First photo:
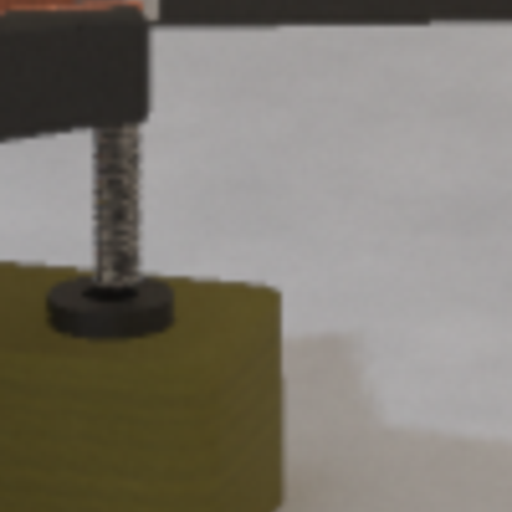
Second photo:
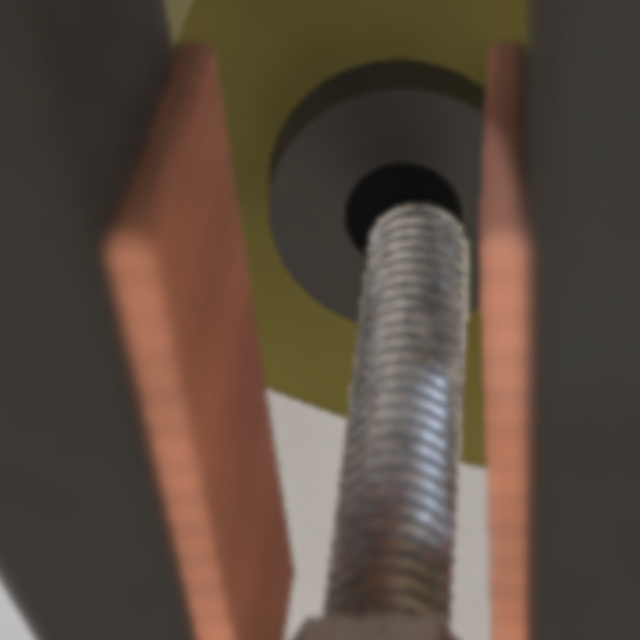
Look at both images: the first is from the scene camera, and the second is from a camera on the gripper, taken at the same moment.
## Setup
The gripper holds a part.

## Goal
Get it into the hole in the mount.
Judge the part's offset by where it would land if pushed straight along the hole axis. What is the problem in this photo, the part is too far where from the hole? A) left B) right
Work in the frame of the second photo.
B
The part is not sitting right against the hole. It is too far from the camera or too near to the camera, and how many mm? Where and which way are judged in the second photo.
Too far from the camera, by 1.0 mm.
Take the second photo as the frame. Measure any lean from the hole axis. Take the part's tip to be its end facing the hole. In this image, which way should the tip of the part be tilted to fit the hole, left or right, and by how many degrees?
Left, 6 degrees
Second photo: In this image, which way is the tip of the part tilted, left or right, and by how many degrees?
Right, 6 degrees
